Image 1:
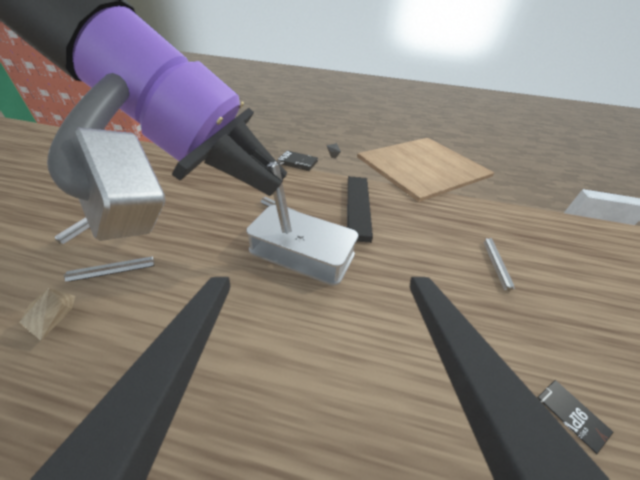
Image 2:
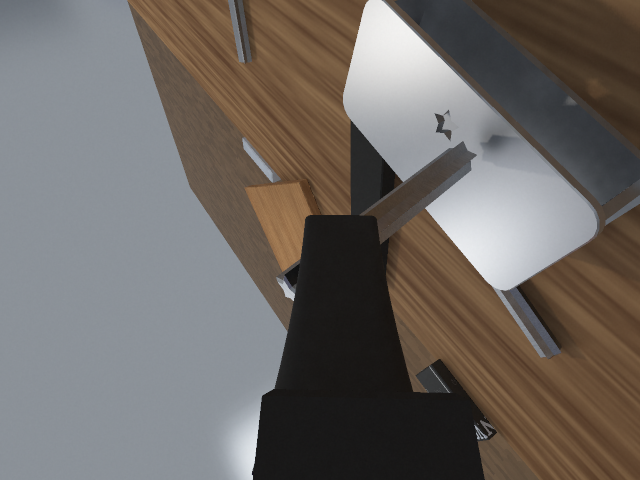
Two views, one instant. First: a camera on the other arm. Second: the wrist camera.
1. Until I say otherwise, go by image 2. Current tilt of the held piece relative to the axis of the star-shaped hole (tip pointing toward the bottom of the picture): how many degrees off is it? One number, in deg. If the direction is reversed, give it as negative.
-7
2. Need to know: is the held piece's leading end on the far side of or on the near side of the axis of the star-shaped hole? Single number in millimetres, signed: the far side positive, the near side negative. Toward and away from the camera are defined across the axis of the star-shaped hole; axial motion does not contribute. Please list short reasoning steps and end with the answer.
Image 2: tip at (464, 155), star-shaped hole at (445, 124)
Image 1: tip at (287, 231), star-shaped hole at (299, 238)
Let g be the gap along the axis, d the offset away from image 2's camera, and s the offset downward in image 2
s ≈ 10.0 mm
In image 2 it looks -1.3 mm out along the axis: 0.74 g + 0.67 d - 0.04 s = -1.3
In image 1 it looks -11.1 mm across the axis (right is positive): 0.76 d - 0.65 s = -11.1
Solving: g = 4.3 mm, d = -6.1 mm
=> -6.1
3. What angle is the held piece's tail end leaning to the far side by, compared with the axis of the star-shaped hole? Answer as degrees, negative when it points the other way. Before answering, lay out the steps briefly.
If it were straight, the held piece would be seen about 47° from end-on
It's seen about 42° from end-on
Its tail end leans 47 - 42 = 5° to the near side, so its tip points to the far side
=> -5
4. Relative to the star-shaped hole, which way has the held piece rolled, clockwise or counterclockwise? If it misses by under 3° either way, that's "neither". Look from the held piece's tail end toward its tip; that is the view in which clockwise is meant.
counterclockwise
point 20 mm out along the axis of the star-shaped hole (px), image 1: (300, 220)
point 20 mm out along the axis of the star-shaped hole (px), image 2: (393, 150)
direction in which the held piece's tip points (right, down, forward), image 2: [0.73, -0.54, 0.43]
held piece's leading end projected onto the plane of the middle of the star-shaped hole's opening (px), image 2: (474, 149)
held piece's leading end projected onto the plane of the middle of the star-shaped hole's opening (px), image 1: (287, 235)
